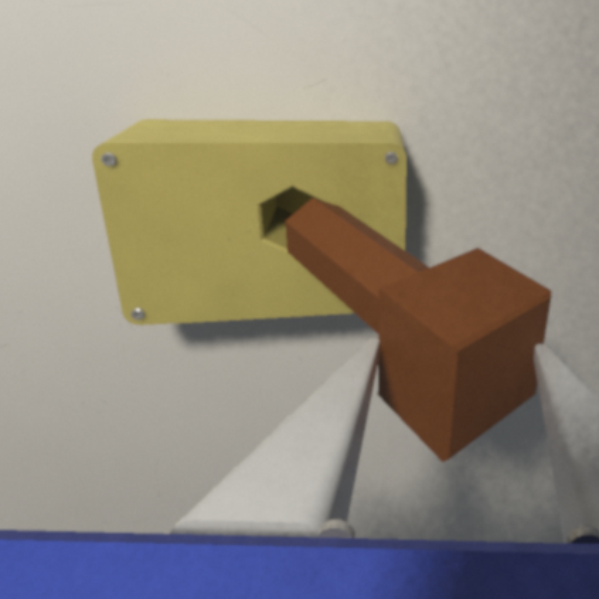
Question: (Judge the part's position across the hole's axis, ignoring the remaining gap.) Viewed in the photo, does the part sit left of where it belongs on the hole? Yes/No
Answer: No
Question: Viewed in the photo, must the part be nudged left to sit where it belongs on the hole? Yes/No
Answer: Yes
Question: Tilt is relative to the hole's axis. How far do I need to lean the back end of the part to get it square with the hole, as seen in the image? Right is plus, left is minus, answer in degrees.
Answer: -33°
